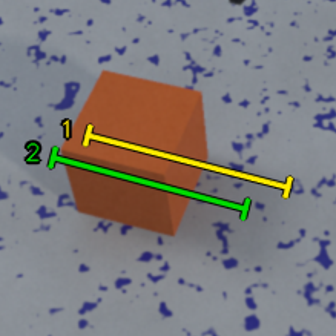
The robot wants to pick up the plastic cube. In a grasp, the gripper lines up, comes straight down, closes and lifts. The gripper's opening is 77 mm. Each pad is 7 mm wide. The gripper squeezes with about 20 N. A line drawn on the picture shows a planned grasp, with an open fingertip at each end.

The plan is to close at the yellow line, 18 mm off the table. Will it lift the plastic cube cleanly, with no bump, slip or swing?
Yes.
